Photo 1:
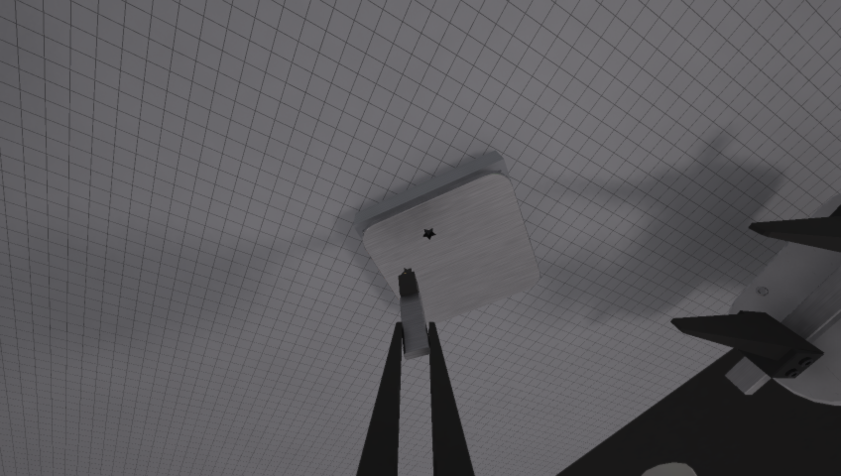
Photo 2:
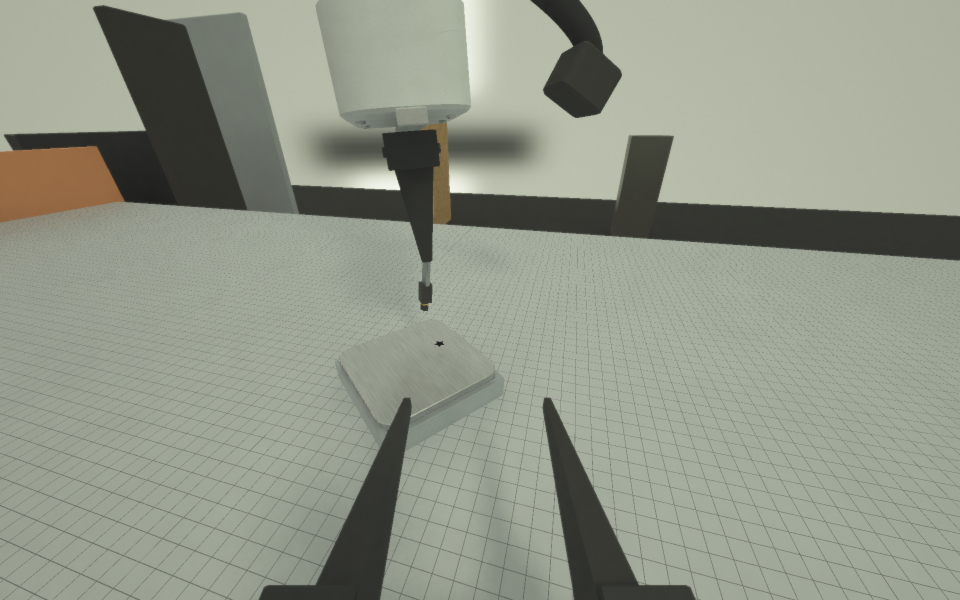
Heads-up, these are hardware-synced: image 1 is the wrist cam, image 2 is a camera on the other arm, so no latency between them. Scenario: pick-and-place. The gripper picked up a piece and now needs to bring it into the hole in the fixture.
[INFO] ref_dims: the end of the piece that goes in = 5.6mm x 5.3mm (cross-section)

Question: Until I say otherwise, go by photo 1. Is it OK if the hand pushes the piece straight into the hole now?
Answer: Not yet. Tilt the piece's rear end 2° left and 6° to the far side, pivoting on its tip. Twist it 10° counterclockwise, as seen from its rear end. Move the piece 13.2 mm right and 6.1 mm to the near side. Then slide it straight in.
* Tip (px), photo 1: (407, 272)
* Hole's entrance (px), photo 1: (429, 233)
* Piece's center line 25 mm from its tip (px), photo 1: (411, 304)
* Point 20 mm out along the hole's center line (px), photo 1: (433, 255)
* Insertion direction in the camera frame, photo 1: [-0.07, -0.50, 0.86]
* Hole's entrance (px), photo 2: (439, 343)
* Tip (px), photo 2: (424, 309)
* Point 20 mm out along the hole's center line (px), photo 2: (437, 319)
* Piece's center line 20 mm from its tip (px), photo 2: (425, 283)
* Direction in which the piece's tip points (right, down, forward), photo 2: [-0.11, 0.87, 0.48]
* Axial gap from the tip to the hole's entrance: 21.5 mm
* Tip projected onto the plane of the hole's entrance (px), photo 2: (427, 335)
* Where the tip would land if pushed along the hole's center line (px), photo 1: (405, 246)

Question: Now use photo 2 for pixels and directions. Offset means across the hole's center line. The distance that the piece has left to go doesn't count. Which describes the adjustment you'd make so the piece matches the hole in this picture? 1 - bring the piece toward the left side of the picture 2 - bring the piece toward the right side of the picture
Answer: 2

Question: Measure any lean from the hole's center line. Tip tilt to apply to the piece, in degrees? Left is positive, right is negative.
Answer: -7°

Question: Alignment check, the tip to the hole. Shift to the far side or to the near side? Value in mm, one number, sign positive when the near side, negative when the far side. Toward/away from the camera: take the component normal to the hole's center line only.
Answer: 11.9

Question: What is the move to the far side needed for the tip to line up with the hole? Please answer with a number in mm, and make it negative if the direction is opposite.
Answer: -11.9
